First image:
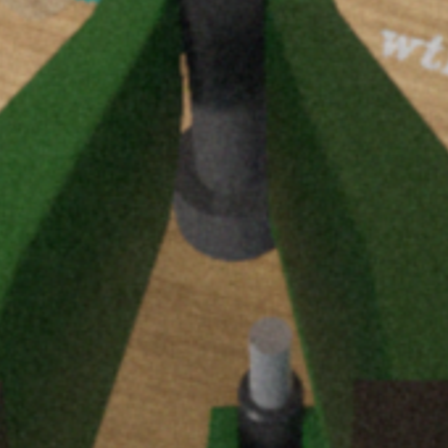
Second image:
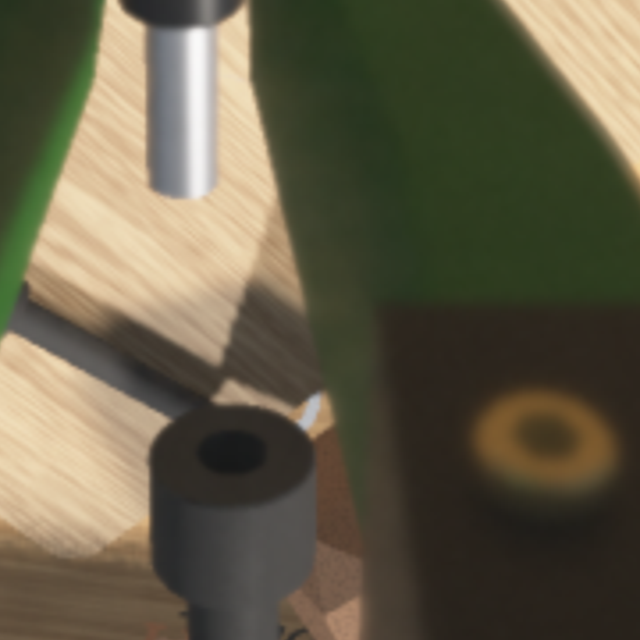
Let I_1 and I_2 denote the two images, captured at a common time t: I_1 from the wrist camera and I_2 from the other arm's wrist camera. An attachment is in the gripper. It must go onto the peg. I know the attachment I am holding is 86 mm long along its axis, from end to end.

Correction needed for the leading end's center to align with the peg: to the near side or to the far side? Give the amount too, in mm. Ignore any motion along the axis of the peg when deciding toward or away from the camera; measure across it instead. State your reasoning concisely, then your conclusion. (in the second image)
The second image: leading end at (232, 452), peg at (182, 179)
The first image: leading end at (235, 209), peg at (270, 335)
Let g be the gap along the axis, d the offset away from the second image's camera, and s the offset to the right in the second image
s ≈ 4.9 mm
In the second image it looks 28.0 mm out along the axis: 0.85 g - 0.53 d + 0.01 s = 28.0
In the first image it looks 17.8 mm out along the axis: 0.5 g + 0.87 d = 17.8
Solving: g = 33.6 mm, d = 1.1 mm
Answer: near side, 1.1 mm
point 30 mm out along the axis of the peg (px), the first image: (269, 229)
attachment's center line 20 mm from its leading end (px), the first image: (230, 130)
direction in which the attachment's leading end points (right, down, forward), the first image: [0.04, 0.64, 0.77]
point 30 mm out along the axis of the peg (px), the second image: (185, 431)
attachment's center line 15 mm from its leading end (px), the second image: (233, 573)
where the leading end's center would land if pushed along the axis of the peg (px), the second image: (233, 172)
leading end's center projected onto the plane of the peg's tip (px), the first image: (240, 329)
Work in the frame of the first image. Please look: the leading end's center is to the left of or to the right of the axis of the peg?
left
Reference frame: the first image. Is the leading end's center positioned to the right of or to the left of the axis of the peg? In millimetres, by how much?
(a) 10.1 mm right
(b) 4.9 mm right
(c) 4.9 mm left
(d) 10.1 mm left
c
